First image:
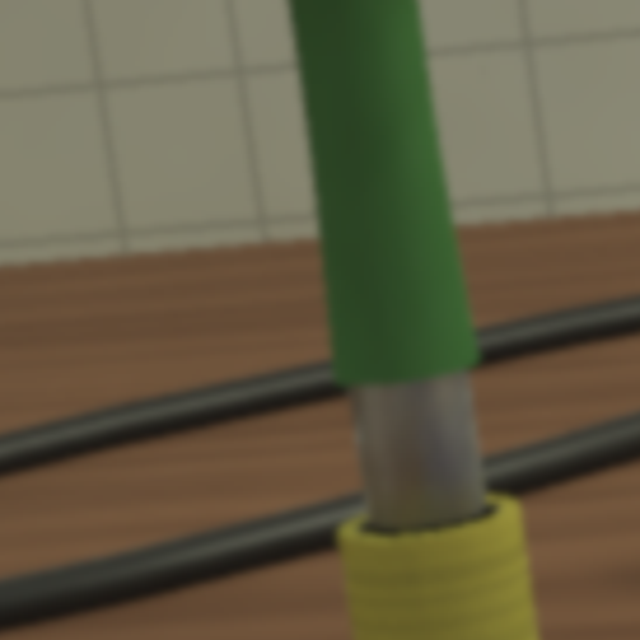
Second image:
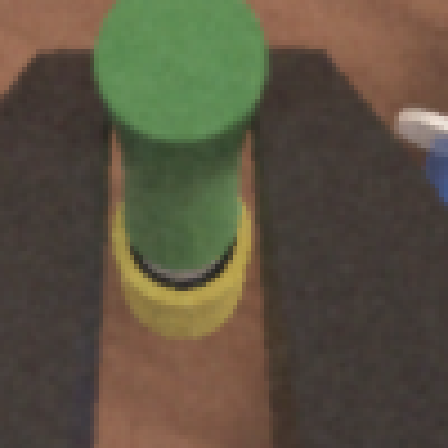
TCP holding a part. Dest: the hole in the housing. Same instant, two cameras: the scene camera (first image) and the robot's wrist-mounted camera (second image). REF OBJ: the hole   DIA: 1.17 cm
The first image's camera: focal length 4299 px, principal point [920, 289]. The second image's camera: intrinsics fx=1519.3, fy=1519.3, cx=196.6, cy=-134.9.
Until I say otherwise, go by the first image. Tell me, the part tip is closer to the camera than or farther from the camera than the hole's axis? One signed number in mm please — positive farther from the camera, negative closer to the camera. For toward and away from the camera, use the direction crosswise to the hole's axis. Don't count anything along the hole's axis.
0
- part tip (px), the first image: [427, 516]
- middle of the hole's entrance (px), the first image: [428, 518]
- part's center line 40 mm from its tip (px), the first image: [362, 62]
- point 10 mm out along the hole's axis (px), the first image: [412, 405]
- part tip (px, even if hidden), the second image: [181, 234]
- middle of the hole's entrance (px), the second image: [182, 233]
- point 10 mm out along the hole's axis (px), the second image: [182, 216]
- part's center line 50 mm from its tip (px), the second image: [181, 121]
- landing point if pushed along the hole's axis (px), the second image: [181, 234]
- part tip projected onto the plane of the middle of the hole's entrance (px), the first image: [428, 518]
